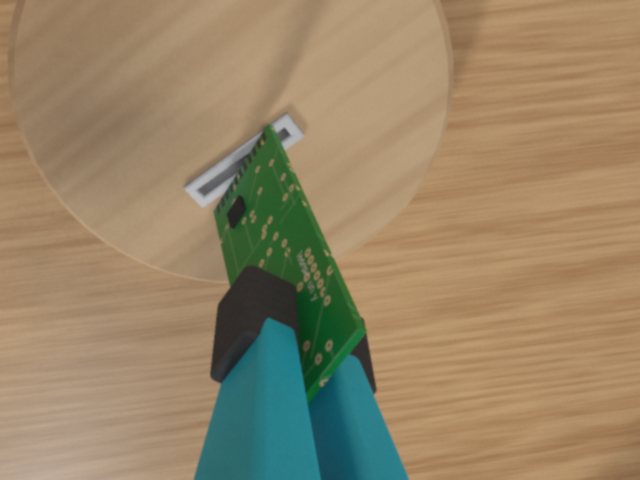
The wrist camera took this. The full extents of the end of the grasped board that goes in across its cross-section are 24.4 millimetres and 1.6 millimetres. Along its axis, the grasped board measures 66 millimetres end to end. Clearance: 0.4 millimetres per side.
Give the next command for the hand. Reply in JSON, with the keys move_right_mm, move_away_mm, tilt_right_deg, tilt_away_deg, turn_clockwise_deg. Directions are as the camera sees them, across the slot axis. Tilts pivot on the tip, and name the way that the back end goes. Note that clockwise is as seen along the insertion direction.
{"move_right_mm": 0.2, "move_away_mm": -0.2, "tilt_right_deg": -8, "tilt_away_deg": -2, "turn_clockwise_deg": 21}
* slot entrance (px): (243, 163)
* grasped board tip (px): (242, 169)
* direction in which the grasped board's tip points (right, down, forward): [-0.25, -0.56, 0.79]
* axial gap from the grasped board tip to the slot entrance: 2.8 mm
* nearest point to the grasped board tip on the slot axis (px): (243, 168)
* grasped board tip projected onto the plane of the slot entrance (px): (242, 164)
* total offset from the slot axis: 0.3 mm
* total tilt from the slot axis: 8 deg
